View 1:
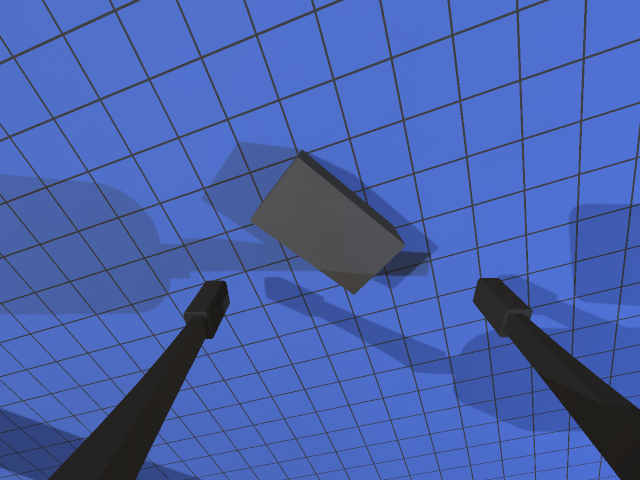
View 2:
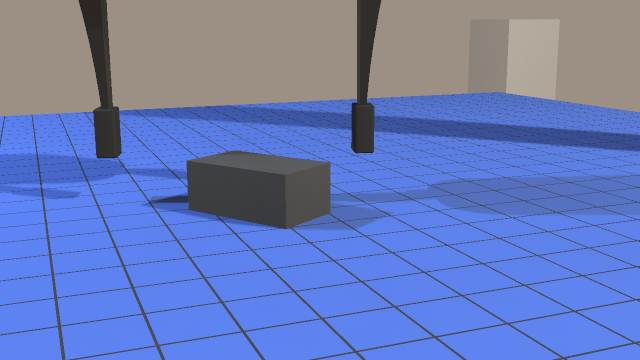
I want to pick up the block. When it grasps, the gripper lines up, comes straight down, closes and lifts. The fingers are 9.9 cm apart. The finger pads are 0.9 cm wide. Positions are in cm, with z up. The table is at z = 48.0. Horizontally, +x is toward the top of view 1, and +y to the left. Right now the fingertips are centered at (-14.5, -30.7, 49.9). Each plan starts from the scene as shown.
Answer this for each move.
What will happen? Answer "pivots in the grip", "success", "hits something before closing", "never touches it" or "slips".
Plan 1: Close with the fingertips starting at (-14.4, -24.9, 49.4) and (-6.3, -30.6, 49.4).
success
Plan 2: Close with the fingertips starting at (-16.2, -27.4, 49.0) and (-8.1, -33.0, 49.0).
success
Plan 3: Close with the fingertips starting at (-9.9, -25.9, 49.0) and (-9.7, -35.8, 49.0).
slips
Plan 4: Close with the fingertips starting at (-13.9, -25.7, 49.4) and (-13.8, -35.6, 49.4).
slips
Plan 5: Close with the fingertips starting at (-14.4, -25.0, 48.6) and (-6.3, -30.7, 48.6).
success
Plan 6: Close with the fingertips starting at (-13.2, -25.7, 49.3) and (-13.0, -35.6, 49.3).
slips
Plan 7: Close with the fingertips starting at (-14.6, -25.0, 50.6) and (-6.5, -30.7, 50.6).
never touches it
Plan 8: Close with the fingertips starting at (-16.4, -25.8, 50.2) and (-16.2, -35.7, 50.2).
never touches it
